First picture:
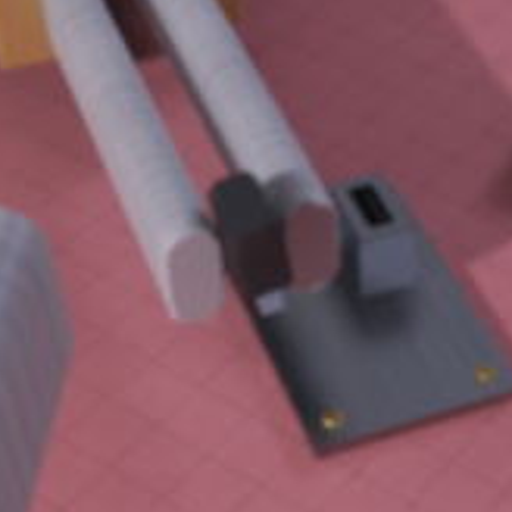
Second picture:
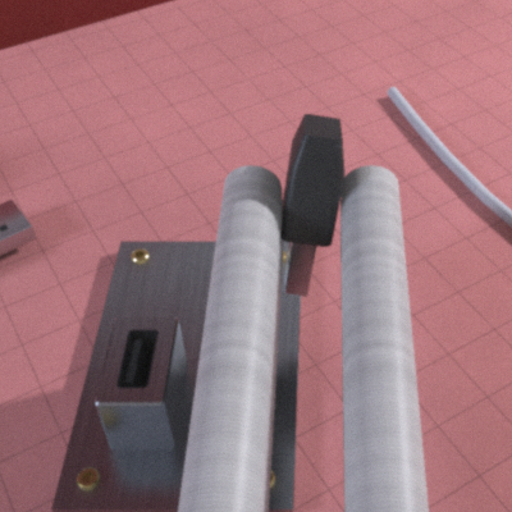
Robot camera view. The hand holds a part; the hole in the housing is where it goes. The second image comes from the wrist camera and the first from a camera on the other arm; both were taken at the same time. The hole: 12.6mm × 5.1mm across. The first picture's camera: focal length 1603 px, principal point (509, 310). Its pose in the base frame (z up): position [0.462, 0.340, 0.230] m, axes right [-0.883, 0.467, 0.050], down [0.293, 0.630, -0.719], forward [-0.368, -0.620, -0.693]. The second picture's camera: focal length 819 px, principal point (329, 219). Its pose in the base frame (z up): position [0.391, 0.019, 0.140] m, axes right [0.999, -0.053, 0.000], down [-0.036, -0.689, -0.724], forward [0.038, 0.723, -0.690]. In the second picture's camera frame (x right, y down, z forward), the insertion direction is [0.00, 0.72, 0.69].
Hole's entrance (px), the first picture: (370, 205)
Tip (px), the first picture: (262, 286)
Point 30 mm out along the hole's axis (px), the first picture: (369, 84)
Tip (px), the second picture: (296, 280)
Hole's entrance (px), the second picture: (138, 358)
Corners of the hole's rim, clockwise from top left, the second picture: (130, 330), (157, 330), (146, 387), (117, 387)
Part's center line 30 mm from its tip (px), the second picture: (320, 137)
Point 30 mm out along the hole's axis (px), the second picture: (107, 242)
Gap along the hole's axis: 2 mm
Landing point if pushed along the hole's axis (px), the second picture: (296, 288)
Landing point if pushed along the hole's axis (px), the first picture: (263, 295)
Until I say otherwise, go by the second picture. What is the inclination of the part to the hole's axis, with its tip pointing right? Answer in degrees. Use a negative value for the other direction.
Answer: -13
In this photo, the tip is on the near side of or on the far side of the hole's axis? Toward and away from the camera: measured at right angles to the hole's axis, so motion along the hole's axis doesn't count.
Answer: Far side
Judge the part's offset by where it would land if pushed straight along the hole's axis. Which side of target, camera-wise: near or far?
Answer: Far.
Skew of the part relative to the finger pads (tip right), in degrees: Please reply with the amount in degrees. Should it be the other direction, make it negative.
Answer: -10
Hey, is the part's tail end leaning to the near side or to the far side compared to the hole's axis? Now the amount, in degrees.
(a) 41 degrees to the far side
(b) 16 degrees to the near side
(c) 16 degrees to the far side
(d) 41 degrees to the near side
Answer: c
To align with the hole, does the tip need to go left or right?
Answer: Left
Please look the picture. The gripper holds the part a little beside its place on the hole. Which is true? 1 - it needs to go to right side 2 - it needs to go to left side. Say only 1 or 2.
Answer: 2
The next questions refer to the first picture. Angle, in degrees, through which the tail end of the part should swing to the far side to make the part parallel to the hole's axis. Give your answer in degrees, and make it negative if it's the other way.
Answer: 20
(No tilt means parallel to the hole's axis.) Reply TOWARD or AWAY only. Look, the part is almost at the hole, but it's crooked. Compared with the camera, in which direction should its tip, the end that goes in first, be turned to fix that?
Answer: TOWARD
